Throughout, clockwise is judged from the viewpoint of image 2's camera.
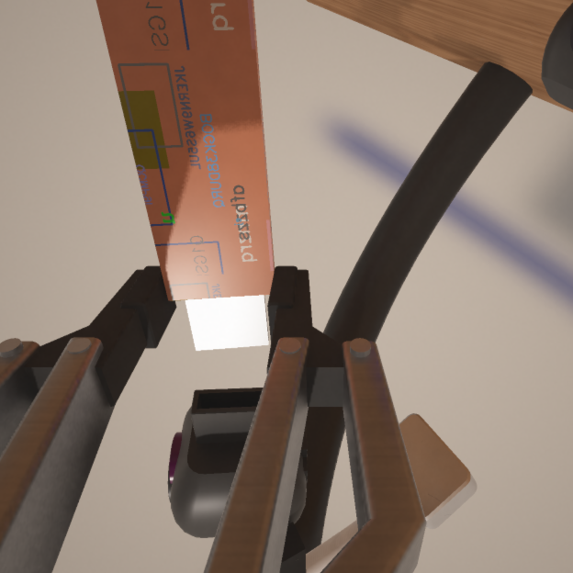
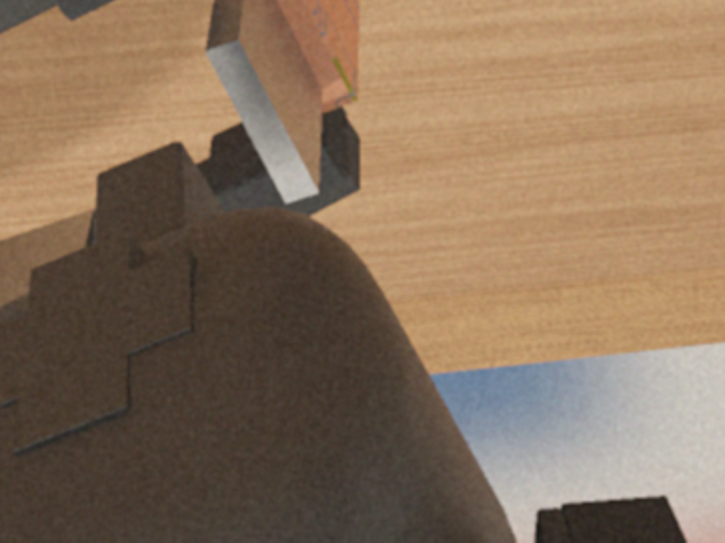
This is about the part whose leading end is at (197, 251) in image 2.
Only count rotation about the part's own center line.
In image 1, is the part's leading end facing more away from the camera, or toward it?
Toward
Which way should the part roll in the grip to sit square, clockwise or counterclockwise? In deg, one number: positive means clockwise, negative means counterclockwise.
23
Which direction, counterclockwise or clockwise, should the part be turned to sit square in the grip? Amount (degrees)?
Clockwise, 23 degrees
